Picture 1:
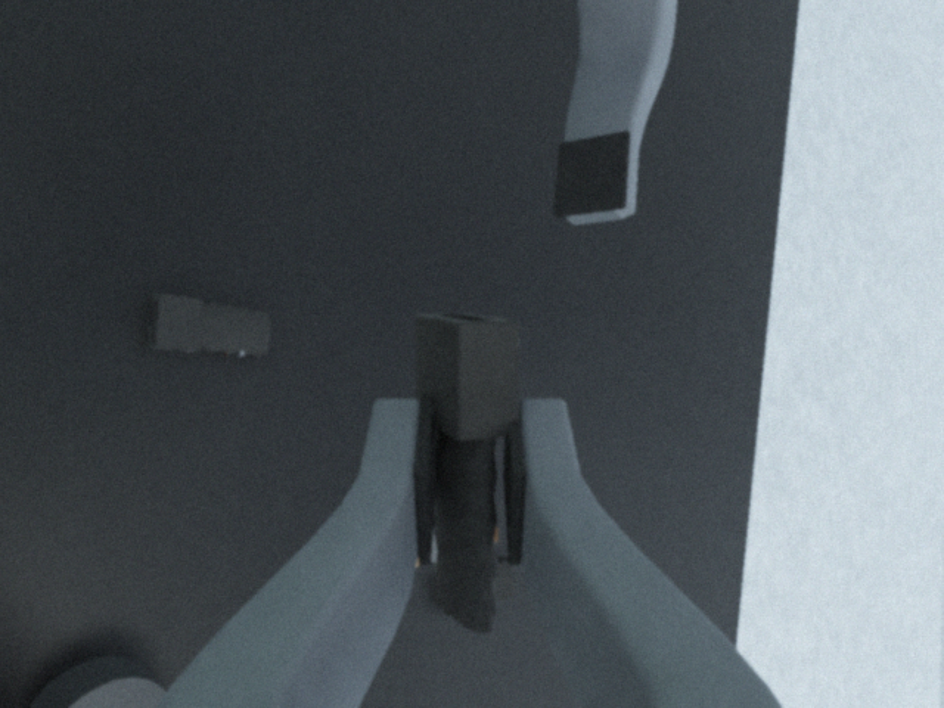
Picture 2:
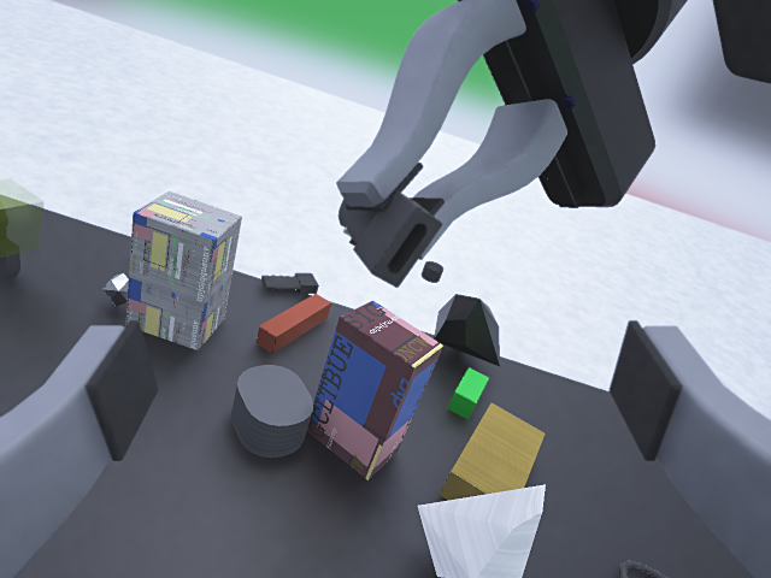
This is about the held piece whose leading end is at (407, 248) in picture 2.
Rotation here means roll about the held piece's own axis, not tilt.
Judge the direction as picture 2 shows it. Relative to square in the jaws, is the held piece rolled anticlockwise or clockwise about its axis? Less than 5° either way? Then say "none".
Anticlockwise
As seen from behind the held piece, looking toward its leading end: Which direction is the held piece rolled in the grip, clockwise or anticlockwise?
Clockwise
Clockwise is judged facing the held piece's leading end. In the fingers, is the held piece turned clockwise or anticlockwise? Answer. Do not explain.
Anticlockwise
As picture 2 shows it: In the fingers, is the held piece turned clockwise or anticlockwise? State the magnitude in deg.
Anticlockwise, 21°
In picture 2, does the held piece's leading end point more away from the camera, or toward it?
Toward
